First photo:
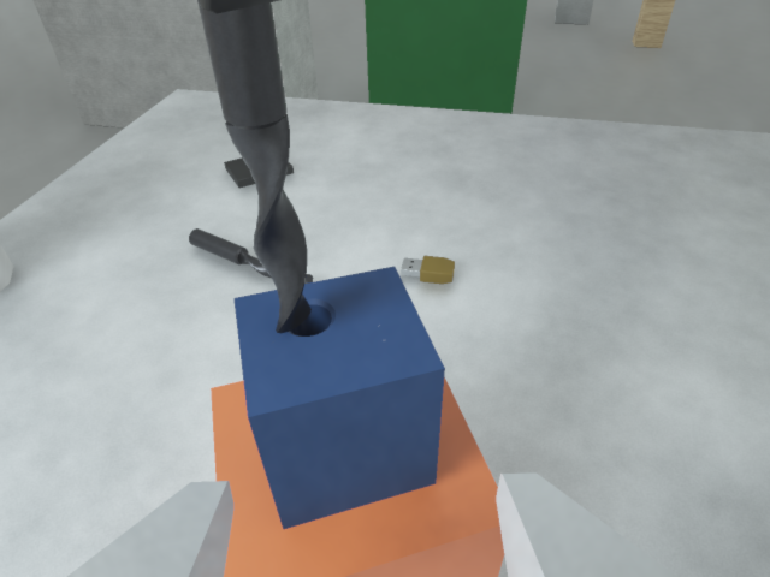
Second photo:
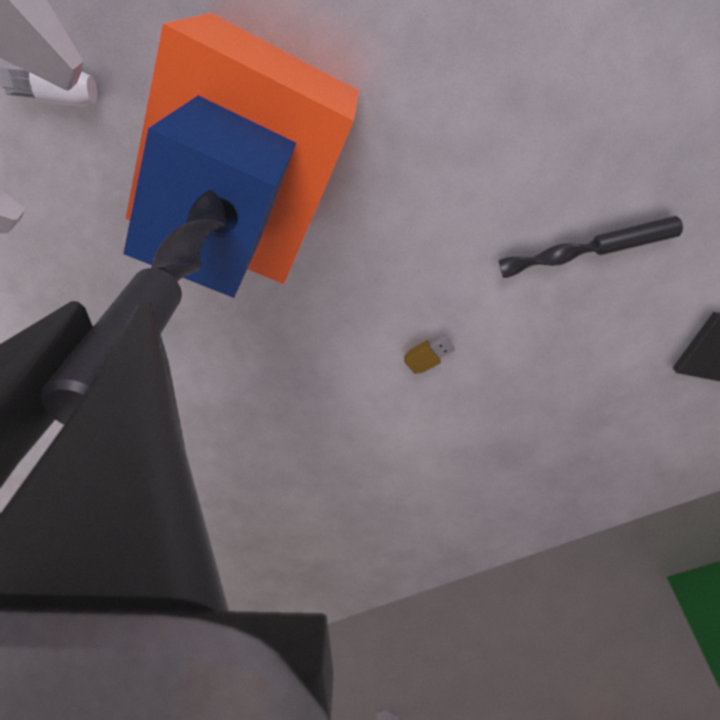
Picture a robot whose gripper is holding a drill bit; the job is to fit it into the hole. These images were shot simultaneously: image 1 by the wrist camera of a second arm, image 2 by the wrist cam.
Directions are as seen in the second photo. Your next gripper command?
Move the drill bit 4.1 mm down in the image. Then push it straight in.
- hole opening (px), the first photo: (308, 316)
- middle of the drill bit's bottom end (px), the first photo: (293, 319)
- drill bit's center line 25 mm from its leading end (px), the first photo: (278, 238)
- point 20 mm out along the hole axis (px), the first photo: (298, 255)
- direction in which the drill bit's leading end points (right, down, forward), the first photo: [0.00, 0.76, 0.65]
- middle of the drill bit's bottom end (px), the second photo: (215, 207)
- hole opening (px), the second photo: (219, 217)
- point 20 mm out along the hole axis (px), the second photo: (201, 243)
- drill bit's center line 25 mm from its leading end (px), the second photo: (192, 239)
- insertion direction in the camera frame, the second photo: [0.03, -0.60, 0.80]
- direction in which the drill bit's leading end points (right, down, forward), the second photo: [0.03, -0.60, 0.80]
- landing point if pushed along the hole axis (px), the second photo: (217, 205)
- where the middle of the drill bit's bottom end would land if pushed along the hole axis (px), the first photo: (294, 324)
